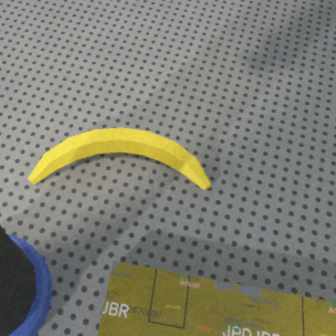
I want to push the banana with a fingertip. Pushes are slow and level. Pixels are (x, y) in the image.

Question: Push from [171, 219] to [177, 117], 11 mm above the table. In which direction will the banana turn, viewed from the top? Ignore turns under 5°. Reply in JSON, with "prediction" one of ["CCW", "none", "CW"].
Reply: {"prediction": "CCW"}

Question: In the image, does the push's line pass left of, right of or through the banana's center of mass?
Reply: Right of it
